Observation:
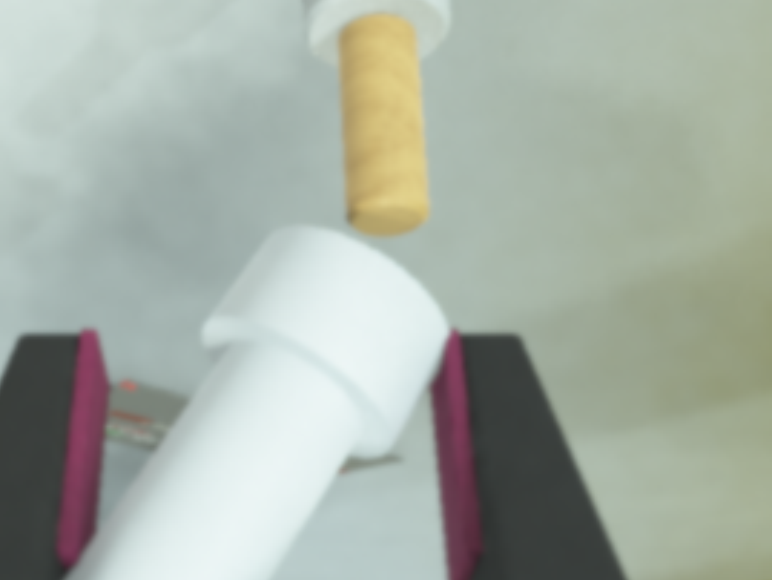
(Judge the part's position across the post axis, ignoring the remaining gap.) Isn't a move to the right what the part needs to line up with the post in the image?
Yes

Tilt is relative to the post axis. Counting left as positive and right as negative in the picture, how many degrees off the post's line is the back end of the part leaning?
32°

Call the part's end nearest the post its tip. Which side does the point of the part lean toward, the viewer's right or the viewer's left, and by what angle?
The viewer's right, 32°

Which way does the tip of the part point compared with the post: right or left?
Right

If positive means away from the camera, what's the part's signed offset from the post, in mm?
+3.9 mm

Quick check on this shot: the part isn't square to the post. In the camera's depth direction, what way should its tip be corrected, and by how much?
Toward the camera, 11°

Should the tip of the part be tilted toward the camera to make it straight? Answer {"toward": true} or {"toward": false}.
{"toward": true}
